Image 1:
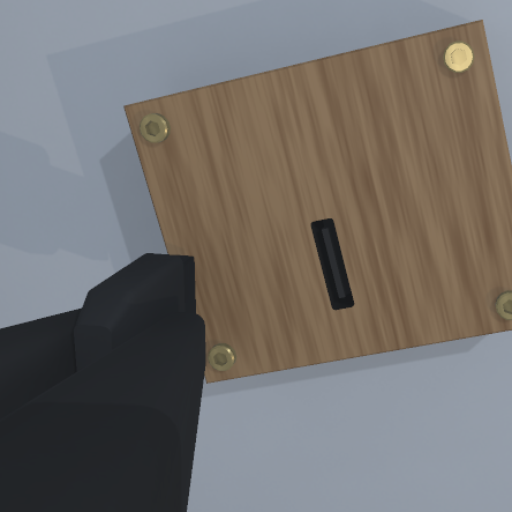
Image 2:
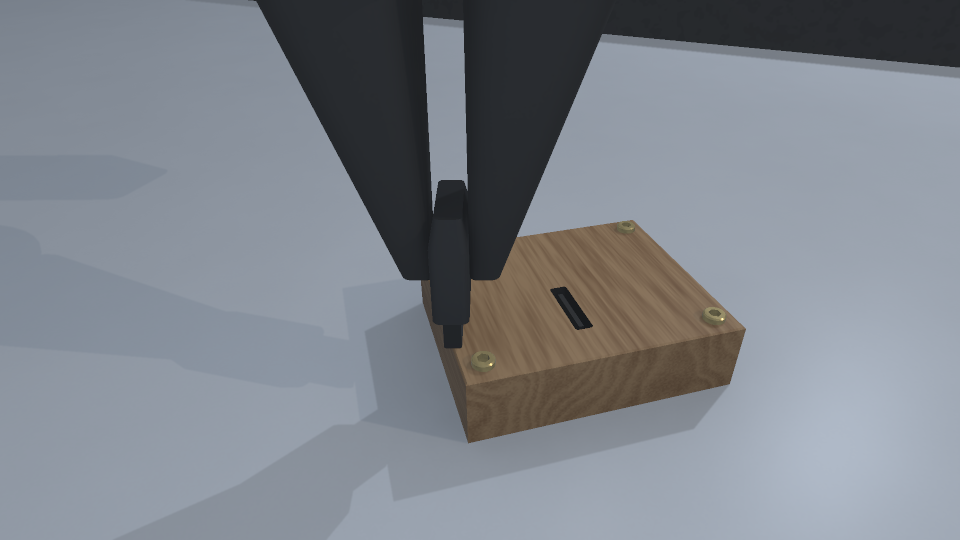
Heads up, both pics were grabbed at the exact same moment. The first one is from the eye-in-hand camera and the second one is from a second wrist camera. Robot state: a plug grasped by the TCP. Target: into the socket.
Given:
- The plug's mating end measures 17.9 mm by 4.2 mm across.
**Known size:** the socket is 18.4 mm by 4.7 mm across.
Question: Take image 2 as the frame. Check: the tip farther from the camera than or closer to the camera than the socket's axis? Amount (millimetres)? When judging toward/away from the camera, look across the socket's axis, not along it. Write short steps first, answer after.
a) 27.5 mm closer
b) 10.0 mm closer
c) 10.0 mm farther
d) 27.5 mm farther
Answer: Image 2: tip at (454, 324), socket at (570, 307)
Image 1: tip at (186, 297), socket at (332, 264)
Let g be the gap along the axis, d the offset away from image 2's camera, and s the offset to the right in image 2
s ≈ -28.8 mm
In image 2 it looks -6.6 mm out along the axis: 0.81 g + 0.59 d + 0.07 s = -6.6
In image 1 it looks 22.0 mm out along the axis: 0.35 g - 0.82 d - 0.46 s = 22.0
Solving: g = 1.6 mm, d = -10.0 mm
=> b
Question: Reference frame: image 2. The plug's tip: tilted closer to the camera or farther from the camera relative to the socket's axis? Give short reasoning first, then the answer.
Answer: If it were straight, the plug would be seen about 52° from end-on
It's seen about 50° from end-on
Its back end leans 52 - 50 = 2° closer to the camera, so its tip points farther from the camera
=> Farther
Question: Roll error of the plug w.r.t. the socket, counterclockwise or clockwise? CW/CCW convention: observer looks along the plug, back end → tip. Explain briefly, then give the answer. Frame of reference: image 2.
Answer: Across its tip, its midline runs from (446, 324) to (463, 324)
Matched to the socket, that would run from (446, 325) to (463, 322)
So it's rolled about 16° clockwise
=> Clockwise
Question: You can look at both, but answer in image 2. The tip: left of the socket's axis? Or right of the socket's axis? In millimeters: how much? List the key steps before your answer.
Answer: Tip at (454, 324), socket at (570, 307)
Gap along the axis ≈ 1.6 mm
Pushed straight in, it lands at (455, 329)
Its miss has a component of 115.1 px left
Scale that way ≈ 3.99 px/mm
Offset = 115.1 / 3.99 = 28.8 mm
=> 28.8 mm left
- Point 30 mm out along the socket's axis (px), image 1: (293, 320)
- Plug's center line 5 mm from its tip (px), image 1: (175, 307)
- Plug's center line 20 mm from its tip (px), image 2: (451, 255)
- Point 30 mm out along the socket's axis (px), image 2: (579, 201)
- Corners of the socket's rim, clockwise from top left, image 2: (549, 289), (565, 286), (594, 326), (576, 330)
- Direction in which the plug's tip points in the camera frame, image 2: [0.00, 0.82, 0.58]
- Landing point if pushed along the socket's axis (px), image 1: (189, 295)
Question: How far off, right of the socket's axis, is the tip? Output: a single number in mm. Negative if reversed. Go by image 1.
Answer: -29.7
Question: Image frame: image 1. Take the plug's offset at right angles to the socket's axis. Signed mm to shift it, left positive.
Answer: -29.7 mm
